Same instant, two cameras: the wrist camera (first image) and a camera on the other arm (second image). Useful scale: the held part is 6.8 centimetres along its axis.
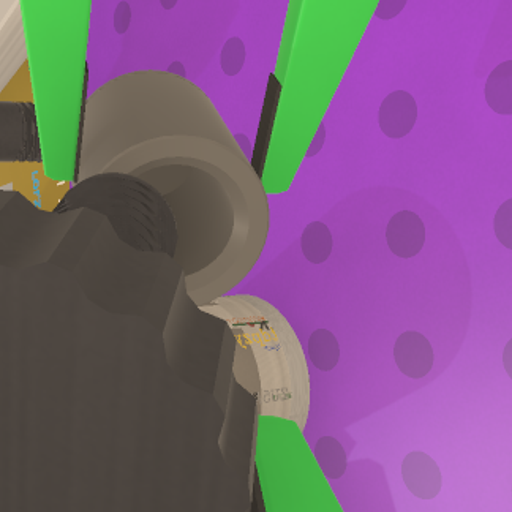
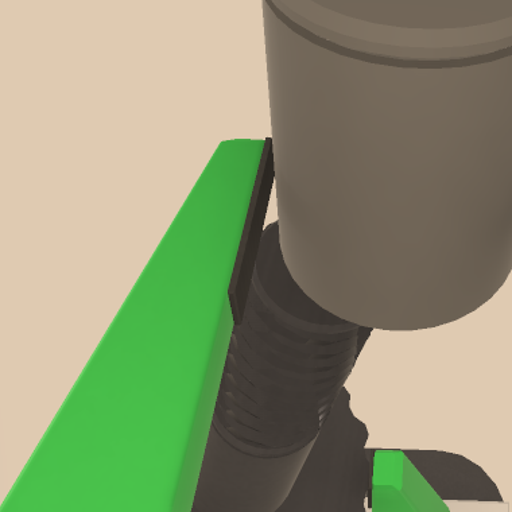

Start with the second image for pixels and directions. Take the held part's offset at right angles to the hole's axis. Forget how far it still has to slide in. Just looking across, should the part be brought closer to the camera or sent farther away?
farther away
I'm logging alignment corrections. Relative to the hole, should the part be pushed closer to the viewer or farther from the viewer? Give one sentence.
It should be pushed farther from the viewer.
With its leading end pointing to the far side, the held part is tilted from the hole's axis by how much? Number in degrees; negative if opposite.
1
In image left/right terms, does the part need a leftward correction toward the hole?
No
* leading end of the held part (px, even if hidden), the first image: (115, 230)
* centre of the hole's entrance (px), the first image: (173, 228)
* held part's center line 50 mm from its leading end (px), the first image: (28, 392)
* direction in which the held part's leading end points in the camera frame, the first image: [0.28, -0.38, 0.88]
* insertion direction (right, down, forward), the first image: [0.01, -0.45, 0.89]
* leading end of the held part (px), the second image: (322, 264)
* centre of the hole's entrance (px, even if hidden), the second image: (400, 225)
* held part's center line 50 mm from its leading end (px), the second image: (246, 450)
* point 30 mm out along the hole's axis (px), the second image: (392, 352)
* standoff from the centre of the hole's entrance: 6.7 mm
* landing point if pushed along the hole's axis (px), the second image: (322, 232)
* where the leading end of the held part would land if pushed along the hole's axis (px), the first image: (112, 213)
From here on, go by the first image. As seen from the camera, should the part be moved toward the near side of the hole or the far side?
far
